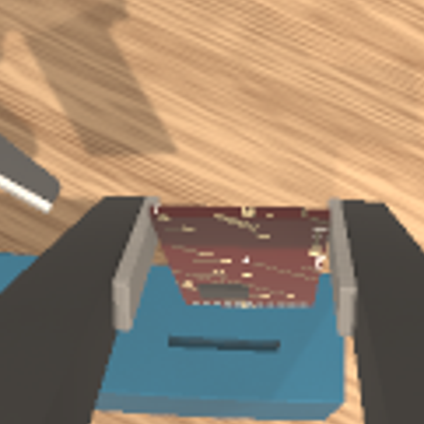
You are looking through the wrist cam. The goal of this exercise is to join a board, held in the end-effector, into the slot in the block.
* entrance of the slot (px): [223, 344]
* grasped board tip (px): [249, 302]
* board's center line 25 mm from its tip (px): [245, 269]
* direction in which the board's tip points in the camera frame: [0.02, 0.44, 0.90]
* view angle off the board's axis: 13°

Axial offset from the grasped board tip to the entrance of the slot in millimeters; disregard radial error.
Hard to tell when looking along the axis: about 20 to 41 mm. A side view would settle it.
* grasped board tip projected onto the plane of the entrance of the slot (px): [237, 342]

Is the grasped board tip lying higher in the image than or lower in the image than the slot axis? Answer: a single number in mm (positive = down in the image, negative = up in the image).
0

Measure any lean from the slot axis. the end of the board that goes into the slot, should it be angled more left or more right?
left

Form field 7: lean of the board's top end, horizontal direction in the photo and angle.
Left, 6°

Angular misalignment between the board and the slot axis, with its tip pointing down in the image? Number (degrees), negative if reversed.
-3
